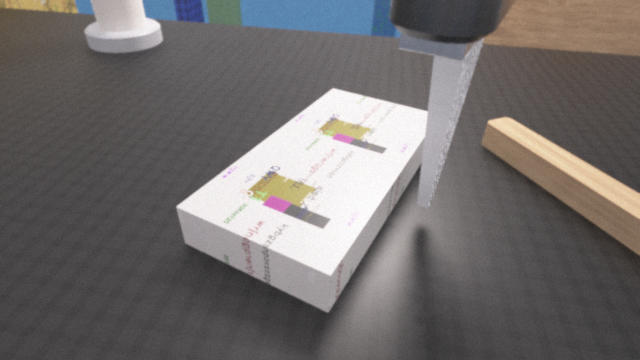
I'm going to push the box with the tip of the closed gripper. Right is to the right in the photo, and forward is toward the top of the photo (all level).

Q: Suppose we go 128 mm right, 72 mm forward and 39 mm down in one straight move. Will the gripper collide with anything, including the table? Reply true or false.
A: true
